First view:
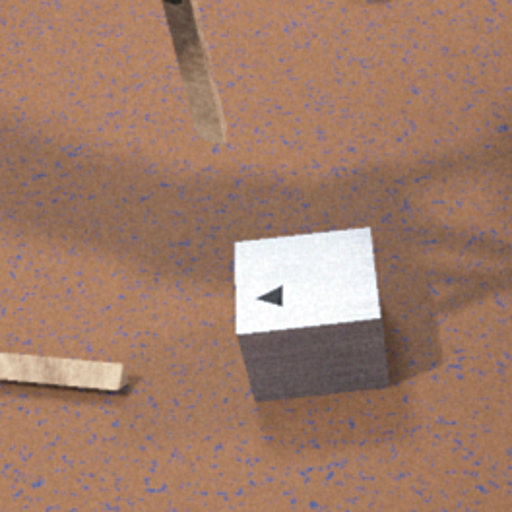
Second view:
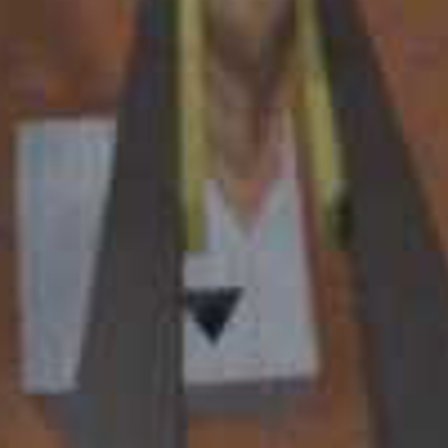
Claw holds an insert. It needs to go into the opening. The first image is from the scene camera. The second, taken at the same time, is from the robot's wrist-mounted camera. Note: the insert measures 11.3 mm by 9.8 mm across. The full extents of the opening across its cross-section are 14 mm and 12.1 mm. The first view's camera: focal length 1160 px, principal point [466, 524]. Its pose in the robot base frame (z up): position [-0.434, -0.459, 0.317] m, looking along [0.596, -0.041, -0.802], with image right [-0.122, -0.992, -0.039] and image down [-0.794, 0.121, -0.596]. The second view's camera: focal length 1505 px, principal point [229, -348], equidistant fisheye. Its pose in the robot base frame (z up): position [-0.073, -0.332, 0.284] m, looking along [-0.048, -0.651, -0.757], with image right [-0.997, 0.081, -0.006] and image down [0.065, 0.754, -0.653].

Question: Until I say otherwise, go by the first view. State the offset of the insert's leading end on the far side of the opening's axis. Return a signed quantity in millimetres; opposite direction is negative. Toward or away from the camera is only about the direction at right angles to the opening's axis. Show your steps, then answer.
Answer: The first view: tip at [216, 137], opening at [273, 296]
The second view: tip at [245, 195], opening at [210, 308]
Let g be the gap along the axis, d the offset away from the first view's camera, and s the offset to the right in the first view
s ≈ -6.7 mm
In the first view it looks 56.2 mm out along the axis: 0.75 g + 0.66 d + 0.01 s = 56.2
In the second view it looks 5.9 mm across the axis (right is positive): -0.99 d - 0.15 s = 5.9
Solving: g = 79.4 mm, d = -4.9 mm
Final answer: -4.9
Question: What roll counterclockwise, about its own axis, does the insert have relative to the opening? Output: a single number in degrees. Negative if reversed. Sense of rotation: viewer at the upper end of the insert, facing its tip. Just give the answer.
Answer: -2
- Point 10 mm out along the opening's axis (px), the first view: [268, 277]
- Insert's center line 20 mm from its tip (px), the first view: [204, 85]
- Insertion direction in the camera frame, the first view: [0.04, 0.60, 0.80]
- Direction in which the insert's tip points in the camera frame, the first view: [0.04, 0.60, 0.80]
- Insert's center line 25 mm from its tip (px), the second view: [245, 129]
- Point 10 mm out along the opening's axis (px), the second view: [209, 293]
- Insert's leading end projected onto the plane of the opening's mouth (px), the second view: [243, 334]
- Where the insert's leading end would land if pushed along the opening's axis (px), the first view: [258, 308]
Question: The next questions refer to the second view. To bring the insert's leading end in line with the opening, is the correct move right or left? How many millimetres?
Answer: 6.1 mm left
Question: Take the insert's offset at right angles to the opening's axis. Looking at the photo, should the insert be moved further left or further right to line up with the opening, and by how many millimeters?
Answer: Further left, 6.1 mm
